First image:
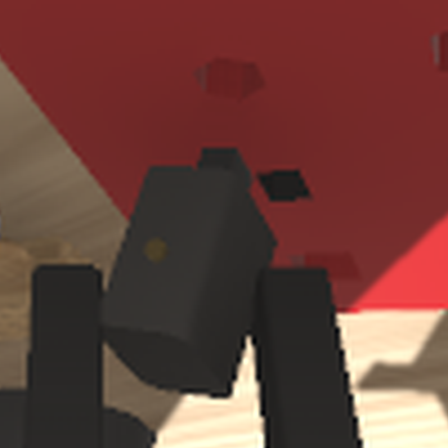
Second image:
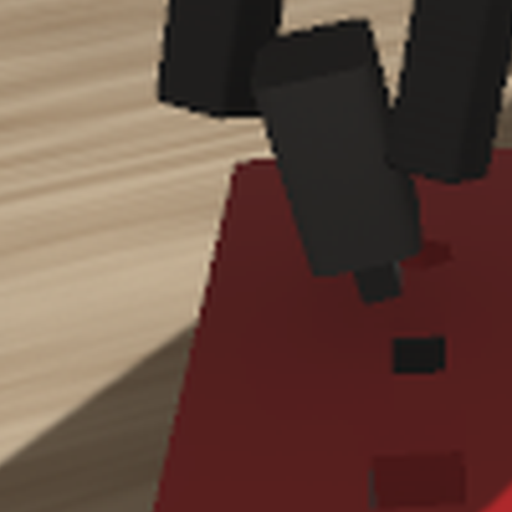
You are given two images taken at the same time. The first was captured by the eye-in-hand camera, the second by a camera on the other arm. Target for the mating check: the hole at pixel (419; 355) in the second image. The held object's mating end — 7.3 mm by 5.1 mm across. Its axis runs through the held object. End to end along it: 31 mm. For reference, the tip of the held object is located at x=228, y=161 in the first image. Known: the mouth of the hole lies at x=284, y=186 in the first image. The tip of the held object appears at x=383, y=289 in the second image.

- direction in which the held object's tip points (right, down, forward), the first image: [0.32, -0.89, 0.34]
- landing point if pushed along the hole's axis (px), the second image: x=385, y=308

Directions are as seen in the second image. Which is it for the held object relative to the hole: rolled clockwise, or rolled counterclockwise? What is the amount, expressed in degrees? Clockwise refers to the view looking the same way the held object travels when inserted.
Can't tell exactly from this view: somewhere between 14° clockwise and 22° counterclockwise. I'd look again from closer, or from another side.

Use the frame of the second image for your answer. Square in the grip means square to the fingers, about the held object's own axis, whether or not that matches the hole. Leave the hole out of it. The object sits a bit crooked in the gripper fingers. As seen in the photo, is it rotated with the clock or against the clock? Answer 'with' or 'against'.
against

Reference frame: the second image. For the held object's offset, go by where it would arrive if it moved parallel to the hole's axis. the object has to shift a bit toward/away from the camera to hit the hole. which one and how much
toward, 12 mm

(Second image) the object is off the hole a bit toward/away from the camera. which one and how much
away, 12 mm
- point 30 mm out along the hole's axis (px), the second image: x=395, y=118
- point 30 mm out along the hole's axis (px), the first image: x=266, y=379
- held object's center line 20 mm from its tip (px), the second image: x=338, y=138
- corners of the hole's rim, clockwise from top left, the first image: x=256, y=173, x=297, y=170, x=311, y=198, x=271, y=201

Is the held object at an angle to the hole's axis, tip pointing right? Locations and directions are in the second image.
yes
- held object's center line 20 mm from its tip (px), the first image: x=187, y=290
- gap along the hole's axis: 0.003 m

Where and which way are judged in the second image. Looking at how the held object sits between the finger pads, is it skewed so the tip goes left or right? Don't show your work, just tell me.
right

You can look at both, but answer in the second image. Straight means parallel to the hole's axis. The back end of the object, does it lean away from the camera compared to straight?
Yes

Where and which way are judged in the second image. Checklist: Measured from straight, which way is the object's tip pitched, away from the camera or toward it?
The tip is pitched 3° toward the camera.
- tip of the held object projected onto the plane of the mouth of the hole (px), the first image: x=230, y=144

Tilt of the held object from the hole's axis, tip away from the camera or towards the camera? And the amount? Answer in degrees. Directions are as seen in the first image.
1° towards

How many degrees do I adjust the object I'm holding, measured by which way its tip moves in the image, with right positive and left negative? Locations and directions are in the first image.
-10°

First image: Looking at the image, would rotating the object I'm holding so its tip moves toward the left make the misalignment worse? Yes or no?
No

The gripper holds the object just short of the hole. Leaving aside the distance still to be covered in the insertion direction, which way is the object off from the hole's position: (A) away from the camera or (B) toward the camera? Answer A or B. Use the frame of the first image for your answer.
B

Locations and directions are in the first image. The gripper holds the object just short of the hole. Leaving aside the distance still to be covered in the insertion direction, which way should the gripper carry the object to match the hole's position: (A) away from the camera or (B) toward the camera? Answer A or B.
A
